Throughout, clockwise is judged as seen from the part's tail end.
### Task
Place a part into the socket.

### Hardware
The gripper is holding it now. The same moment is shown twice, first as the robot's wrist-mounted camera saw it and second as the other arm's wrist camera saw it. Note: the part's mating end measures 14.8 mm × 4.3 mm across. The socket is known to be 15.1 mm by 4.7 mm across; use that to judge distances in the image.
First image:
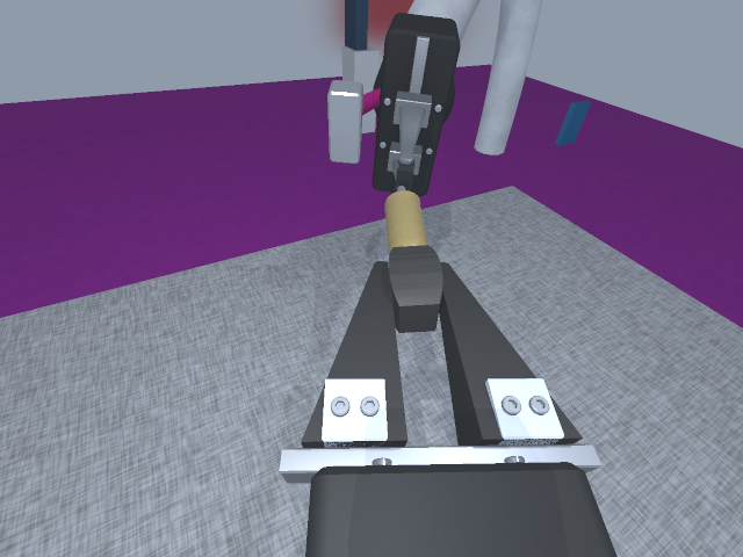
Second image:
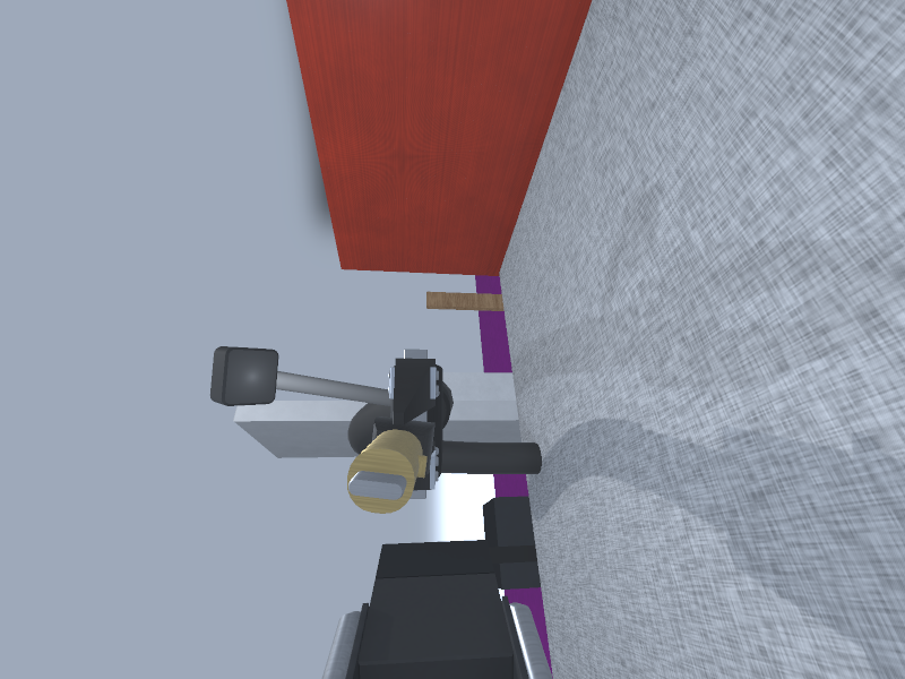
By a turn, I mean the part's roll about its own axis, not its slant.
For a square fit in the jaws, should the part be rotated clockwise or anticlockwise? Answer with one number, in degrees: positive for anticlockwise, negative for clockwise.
-7
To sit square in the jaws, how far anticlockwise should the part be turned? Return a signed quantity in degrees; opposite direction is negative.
-7
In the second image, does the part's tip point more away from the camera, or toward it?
toward
